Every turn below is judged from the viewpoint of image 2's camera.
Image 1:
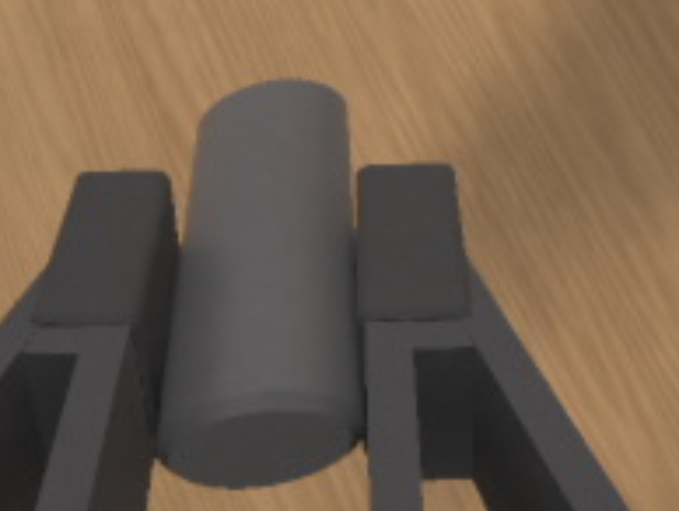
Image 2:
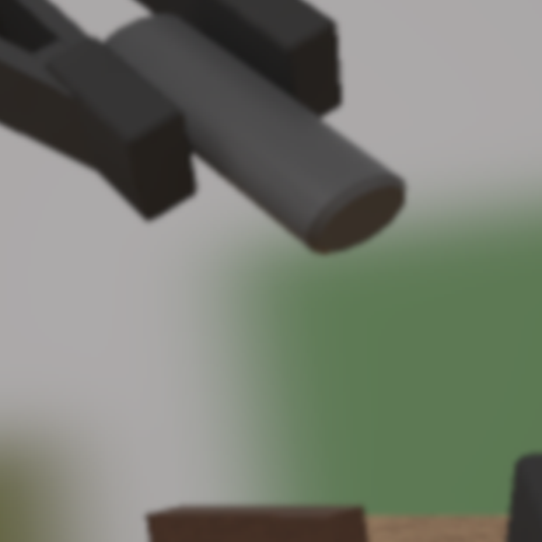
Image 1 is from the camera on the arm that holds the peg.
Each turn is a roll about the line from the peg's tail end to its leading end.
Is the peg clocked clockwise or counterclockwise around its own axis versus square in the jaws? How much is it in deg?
Clockwise, 14 degrees
